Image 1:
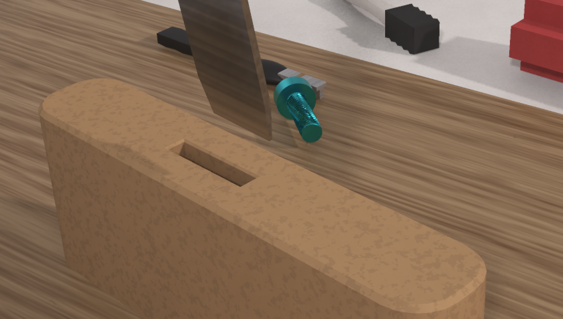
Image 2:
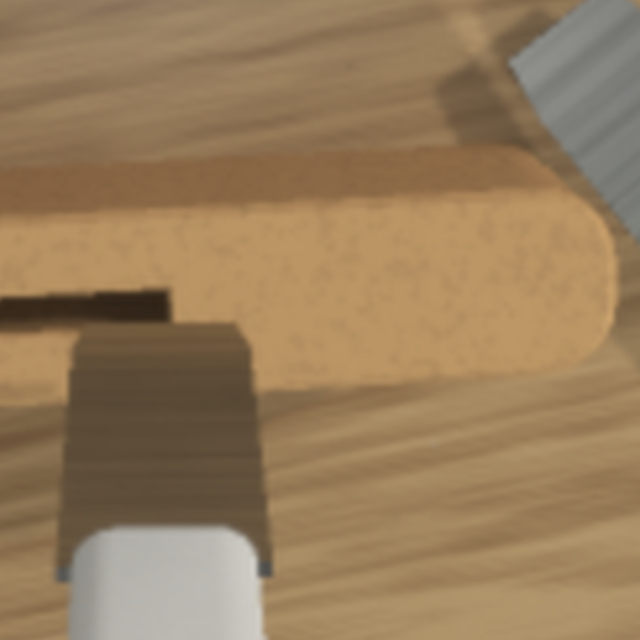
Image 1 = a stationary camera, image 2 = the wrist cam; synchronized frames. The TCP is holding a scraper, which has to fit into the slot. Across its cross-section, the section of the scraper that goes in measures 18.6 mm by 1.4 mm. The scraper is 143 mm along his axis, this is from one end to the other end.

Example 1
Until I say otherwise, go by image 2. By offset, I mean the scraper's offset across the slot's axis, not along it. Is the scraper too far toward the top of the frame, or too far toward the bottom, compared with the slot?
Too far toward the top
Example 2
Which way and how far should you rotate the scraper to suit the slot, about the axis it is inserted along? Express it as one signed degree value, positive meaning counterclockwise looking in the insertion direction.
+2°
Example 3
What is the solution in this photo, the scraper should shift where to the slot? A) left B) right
A
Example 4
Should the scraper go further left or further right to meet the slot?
left
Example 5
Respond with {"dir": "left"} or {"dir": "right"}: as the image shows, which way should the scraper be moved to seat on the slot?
{"dir": "left"}
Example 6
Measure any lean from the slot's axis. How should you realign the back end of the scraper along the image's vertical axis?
Tilt it up
